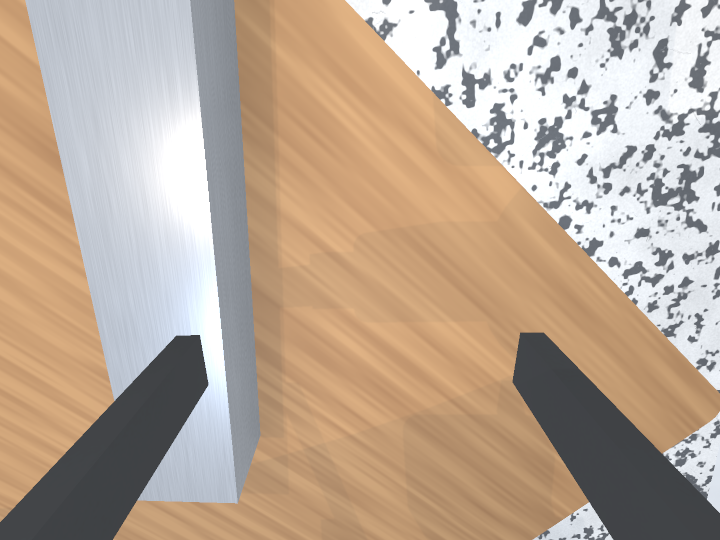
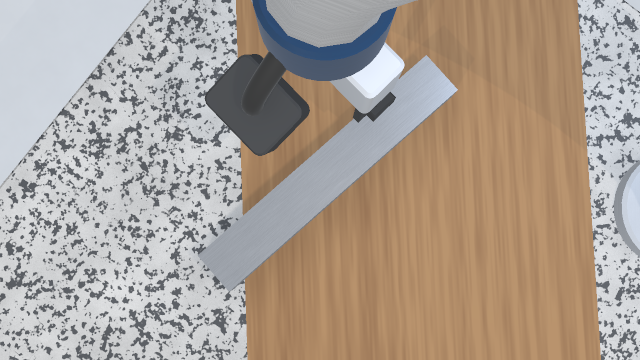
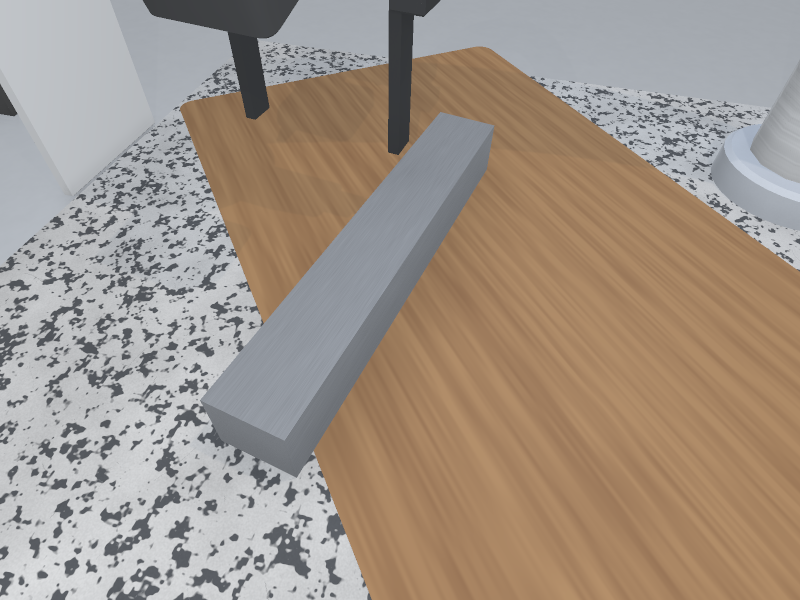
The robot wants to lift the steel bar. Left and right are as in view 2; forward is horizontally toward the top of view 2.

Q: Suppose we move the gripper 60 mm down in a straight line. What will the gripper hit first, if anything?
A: The steel bar
